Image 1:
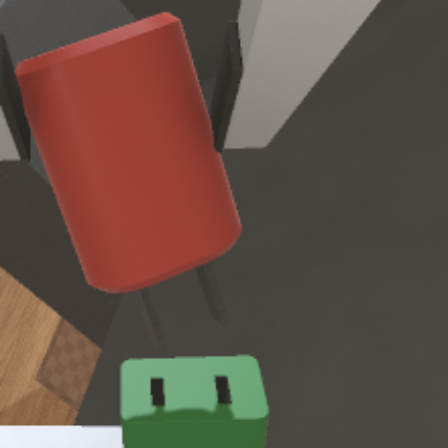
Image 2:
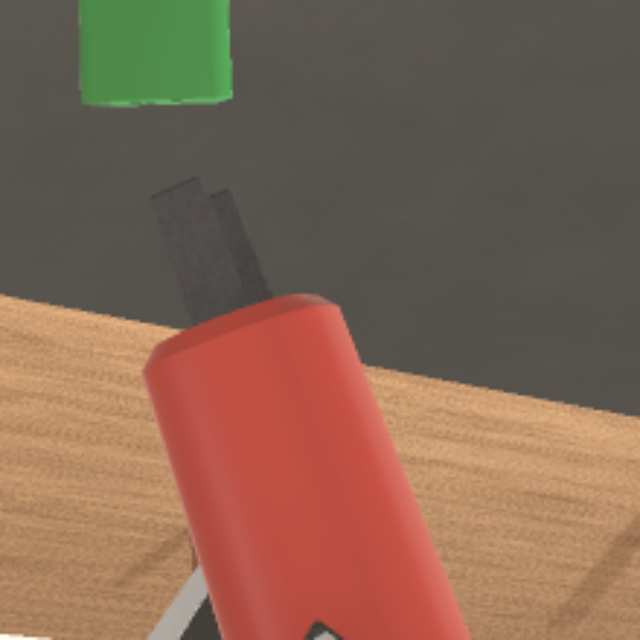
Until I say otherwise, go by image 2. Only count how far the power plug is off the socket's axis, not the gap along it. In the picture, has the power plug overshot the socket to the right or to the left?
It has overshot to the right.
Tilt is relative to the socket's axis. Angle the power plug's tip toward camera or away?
toward
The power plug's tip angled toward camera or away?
away
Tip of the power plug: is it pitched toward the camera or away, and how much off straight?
Away, 16°
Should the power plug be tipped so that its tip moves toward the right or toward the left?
Its tip should move toward the right.
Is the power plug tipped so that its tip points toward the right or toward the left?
Its tip points toward the left.
